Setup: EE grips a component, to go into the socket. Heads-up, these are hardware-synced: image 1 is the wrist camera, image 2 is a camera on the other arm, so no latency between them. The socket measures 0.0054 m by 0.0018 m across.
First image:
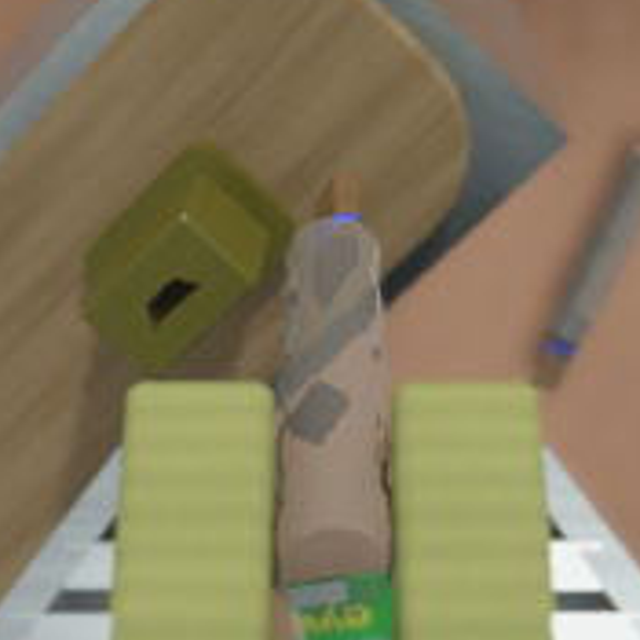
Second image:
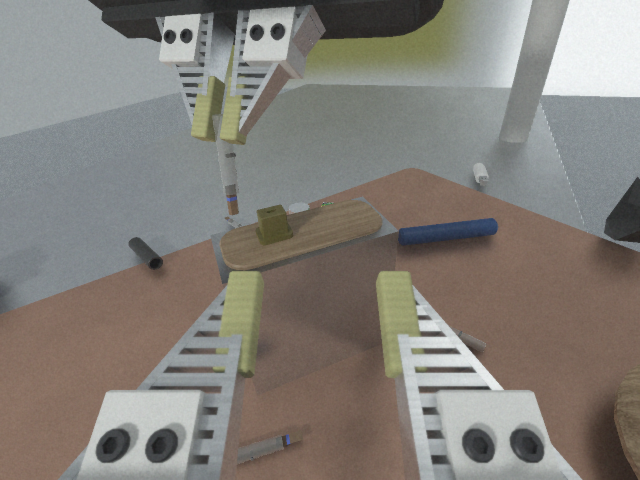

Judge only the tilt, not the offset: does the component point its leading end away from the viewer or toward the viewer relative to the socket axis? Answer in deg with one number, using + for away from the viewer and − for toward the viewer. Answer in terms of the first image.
-9

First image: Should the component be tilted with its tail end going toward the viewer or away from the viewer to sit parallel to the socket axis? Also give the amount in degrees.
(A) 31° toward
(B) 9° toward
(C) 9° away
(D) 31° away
B

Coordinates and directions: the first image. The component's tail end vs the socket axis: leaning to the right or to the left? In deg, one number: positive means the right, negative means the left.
5

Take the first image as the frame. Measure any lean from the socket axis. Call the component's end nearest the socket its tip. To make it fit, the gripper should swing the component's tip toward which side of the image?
Right

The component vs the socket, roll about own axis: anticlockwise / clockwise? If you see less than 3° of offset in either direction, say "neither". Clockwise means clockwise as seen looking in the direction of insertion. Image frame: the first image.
anticlockwise

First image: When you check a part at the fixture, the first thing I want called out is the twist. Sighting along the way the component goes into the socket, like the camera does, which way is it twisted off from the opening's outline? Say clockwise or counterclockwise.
counterclockwise

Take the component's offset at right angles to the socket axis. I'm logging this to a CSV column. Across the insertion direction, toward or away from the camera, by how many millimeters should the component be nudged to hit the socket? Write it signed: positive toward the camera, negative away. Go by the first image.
-12.6
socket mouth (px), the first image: (168, 301)
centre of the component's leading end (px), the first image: (332, 189)
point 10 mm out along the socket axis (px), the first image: (146, 355)
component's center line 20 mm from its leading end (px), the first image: (332, 343)
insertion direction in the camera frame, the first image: [0.04, -0.34, 0.94]
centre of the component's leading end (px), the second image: (234, 214)
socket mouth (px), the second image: (271, 211)
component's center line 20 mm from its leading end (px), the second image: (228, 168)
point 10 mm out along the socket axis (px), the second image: (268, 191)
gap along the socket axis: 1.4 mm
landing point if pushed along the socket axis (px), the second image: (235, 216)
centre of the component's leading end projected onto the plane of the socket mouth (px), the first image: (333, 184)
